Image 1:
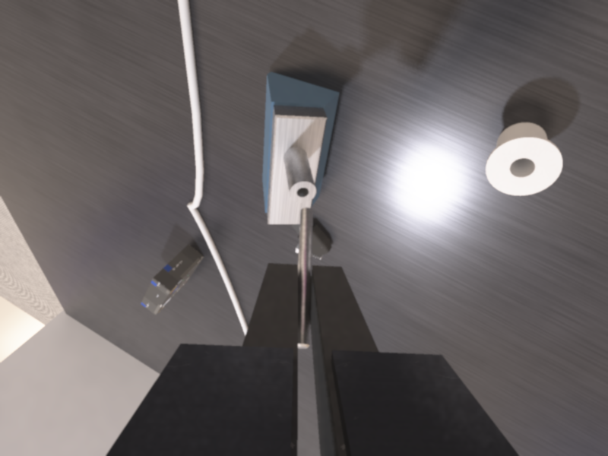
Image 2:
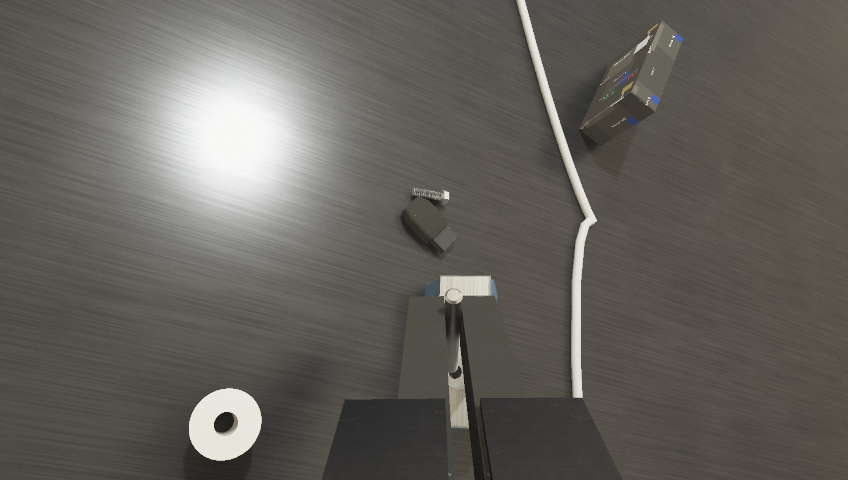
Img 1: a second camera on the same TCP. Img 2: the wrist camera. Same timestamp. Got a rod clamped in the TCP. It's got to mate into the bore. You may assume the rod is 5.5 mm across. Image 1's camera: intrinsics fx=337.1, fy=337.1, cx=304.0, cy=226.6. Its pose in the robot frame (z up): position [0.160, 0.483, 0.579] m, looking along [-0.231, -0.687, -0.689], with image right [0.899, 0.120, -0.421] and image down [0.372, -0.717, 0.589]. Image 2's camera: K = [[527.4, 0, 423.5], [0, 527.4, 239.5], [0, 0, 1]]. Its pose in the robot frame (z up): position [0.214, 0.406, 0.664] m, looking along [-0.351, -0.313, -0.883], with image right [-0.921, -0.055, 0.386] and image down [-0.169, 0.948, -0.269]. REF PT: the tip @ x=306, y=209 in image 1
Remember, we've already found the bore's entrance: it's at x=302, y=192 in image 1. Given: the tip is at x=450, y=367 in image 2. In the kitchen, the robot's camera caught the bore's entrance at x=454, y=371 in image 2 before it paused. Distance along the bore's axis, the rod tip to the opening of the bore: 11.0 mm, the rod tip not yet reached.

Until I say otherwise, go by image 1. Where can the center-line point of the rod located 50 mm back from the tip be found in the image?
x=302, y=325
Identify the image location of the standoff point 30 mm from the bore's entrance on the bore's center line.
x=312, y=239
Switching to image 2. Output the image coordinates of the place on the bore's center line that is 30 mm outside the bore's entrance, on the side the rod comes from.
x=444, y=364
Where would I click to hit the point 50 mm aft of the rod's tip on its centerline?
x=453, y=307
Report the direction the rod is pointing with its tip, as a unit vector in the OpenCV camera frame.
[0.03, 0.58, 0.82]
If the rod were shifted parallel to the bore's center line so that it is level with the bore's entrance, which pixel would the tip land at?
x=454, y=369
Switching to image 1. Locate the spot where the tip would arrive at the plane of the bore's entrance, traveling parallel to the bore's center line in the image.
x=303, y=193
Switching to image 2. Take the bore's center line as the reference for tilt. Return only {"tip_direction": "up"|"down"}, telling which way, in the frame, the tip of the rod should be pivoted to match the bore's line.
{"tip_direction": "up"}
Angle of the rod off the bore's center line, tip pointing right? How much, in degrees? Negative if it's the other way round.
-8
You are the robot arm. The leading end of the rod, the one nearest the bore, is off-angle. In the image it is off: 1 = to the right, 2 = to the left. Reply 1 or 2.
2
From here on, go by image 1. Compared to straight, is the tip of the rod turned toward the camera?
Yes
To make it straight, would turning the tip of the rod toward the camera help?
No
